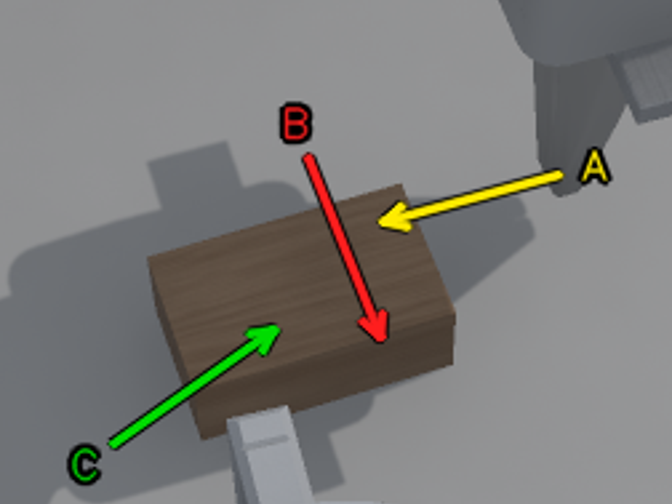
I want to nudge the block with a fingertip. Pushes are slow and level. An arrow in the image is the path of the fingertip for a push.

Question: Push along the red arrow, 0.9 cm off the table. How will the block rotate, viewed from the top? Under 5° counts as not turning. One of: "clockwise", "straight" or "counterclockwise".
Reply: clockwise
